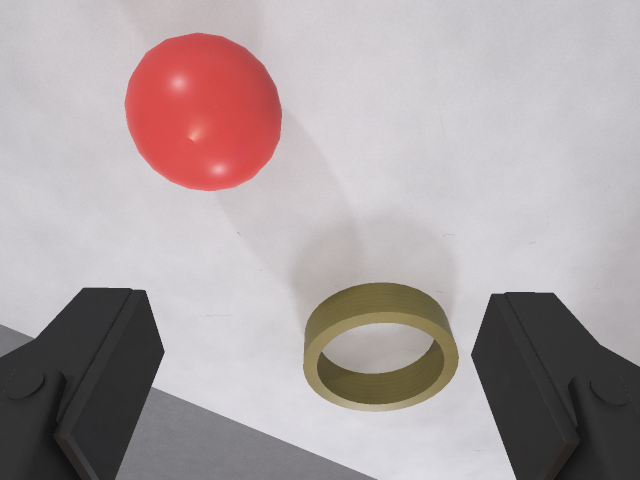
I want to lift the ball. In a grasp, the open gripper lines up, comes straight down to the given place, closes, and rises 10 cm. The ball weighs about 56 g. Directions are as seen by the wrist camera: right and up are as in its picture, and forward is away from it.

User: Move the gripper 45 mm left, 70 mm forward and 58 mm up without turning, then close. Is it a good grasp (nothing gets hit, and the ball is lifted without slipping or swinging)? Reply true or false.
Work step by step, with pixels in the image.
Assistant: Open fingertips: [109, 125] and [283, 127]
Their height above the table: 35 mm
Way in: clear.
The fingers overlap it by 21 mm from their tips.
Width at the pads: 54 mm
Once gripped, the pads press on it about 10° from head-on.
Weight: about 56 g
Center of mass: [207, 116], 2 mm horizontally from the middle of where it's gripped
The pads can hold that.
Answer: true
